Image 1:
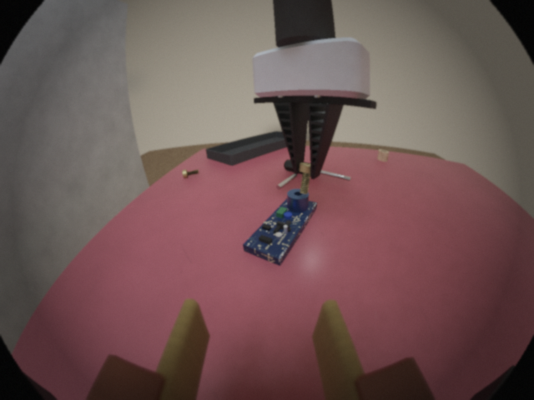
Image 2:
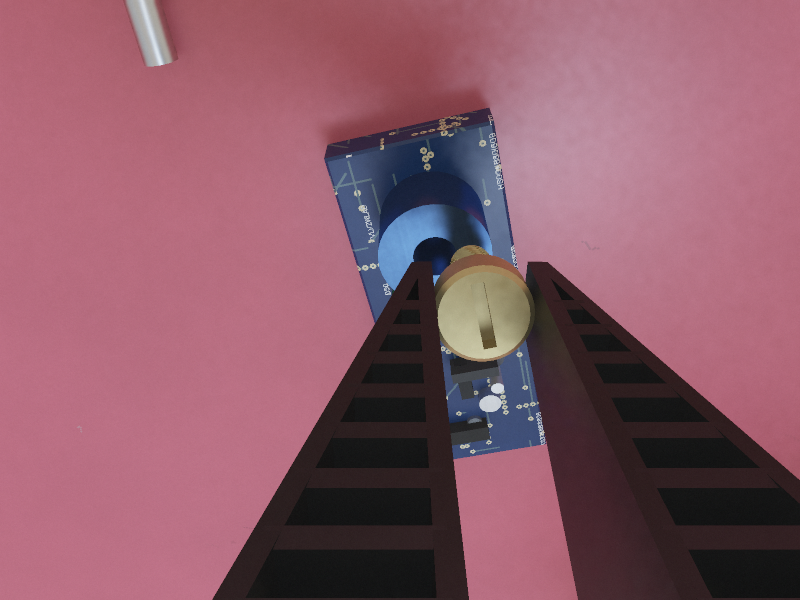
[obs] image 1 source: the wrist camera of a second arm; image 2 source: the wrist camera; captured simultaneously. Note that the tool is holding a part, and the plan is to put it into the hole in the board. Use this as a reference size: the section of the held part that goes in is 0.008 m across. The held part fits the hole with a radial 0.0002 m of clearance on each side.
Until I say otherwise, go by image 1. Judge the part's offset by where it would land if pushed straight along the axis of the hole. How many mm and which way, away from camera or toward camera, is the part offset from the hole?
3.6 mm toward the camera.
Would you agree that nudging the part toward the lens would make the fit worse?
Yes
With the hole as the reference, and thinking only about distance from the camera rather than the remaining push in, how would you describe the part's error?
Closer to the camera than the target
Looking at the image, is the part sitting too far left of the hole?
No
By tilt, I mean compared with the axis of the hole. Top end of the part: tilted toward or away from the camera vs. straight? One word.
away
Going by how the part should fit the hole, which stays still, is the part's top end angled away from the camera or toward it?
The top end is angled 13 degrees away from the camera.
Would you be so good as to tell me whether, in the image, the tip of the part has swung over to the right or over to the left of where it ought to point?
It has swung 6° over to the left.
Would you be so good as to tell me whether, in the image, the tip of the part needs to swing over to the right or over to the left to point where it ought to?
It needs to swing 6° over to the right.
